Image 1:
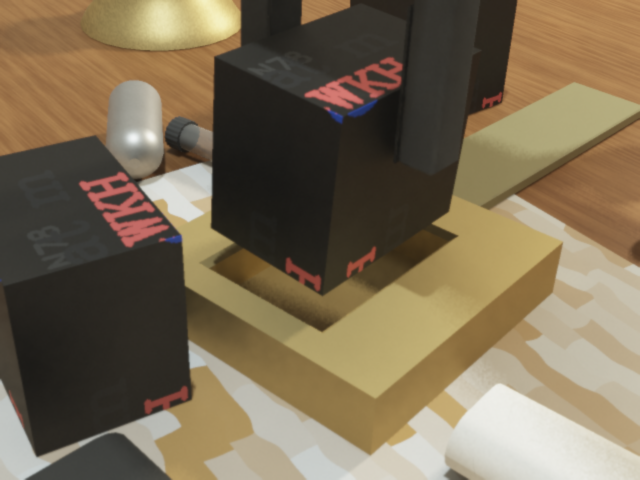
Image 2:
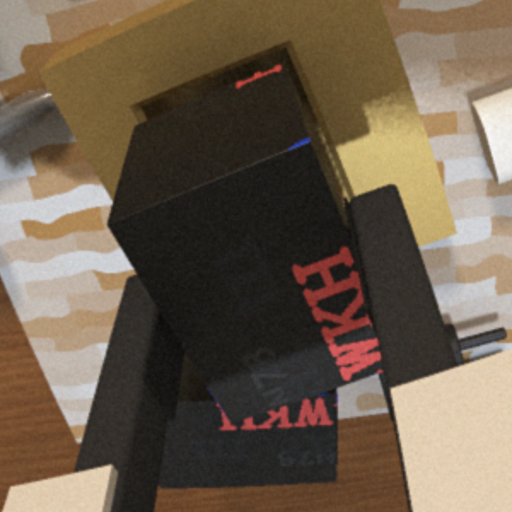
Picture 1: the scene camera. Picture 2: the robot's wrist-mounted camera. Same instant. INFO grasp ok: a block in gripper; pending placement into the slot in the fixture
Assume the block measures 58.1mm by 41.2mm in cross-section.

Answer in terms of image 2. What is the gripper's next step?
Swing the block's rear end 3° left, pivoting on its leading end. Shift the block 1 mm right. Then push it straight in.

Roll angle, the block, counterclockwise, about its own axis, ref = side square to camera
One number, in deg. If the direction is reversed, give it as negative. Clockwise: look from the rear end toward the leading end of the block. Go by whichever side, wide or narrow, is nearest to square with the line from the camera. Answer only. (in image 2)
17
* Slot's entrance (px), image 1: [332, 248]
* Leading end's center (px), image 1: [333, 220]
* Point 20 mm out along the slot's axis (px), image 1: [335, 189]
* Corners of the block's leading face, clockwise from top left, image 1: [210, 228], [342, 158], [449, 212], [322, 296]
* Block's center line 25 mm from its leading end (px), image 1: [342, 144]
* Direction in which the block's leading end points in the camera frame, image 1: [-0.09, 0.81, 0.57]
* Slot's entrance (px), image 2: [255, 172]
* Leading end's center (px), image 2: [253, 188]
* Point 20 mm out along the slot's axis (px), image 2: [255, 208]
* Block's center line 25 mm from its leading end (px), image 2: [258, 235]
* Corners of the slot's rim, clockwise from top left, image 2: [139, 109], [286, 49], [361, 231], [229, 277]
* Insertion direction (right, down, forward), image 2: [0.03, -0.53, 0.85]
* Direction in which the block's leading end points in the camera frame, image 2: [-0.03, -0.51, 0.86]
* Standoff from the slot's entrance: 10 mm
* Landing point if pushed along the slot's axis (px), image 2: [253, 172]
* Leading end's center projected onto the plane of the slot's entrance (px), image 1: [332, 247]
